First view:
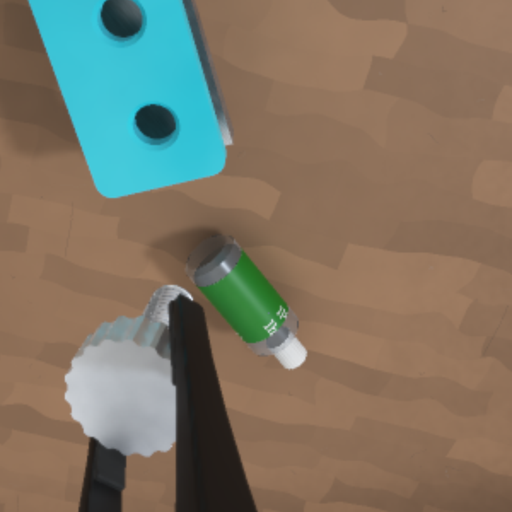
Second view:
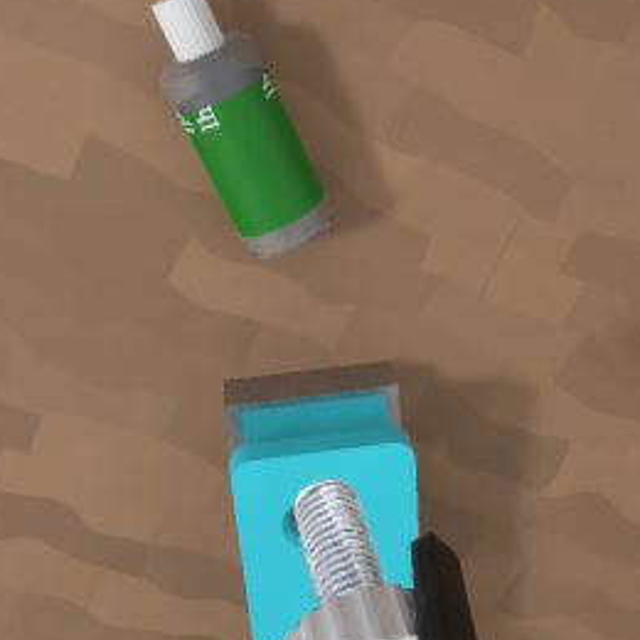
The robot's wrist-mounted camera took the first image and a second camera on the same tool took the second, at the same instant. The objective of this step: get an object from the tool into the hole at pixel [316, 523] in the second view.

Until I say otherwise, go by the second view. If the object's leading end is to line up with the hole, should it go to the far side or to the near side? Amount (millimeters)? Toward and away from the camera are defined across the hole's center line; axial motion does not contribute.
36.5 mm to the far side

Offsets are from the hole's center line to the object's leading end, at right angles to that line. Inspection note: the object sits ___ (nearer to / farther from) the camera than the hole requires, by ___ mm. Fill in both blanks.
Nearer to, 36.5 mm

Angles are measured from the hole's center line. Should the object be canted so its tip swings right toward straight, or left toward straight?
Right

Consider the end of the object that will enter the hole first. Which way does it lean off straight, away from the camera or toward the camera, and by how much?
Toward the camera, 7°

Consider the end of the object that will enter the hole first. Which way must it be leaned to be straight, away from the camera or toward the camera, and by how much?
Away from the camera, 7°

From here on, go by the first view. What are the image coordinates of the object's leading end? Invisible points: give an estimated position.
[173, 303]

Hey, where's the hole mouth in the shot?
[153, 126]

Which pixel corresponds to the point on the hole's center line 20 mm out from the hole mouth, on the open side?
[144, 151]

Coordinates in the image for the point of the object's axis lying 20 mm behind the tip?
[154, 342]

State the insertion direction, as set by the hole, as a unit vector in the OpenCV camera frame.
[0.13, -0.38, 0.91]

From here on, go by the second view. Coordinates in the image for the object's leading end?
[325, 501]

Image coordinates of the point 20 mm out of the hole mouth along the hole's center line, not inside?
[326, 582]

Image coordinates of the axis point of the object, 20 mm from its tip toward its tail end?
[349, 584]

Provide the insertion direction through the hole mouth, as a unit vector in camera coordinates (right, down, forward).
[-0.14, -0.47, 0.87]

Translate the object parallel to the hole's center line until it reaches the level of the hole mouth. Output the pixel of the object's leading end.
[305, 387]

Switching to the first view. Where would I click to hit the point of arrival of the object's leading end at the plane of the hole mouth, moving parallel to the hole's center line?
[186, 233]

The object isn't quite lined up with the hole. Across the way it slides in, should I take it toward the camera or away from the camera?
toward

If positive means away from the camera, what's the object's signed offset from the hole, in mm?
+31.8 mm
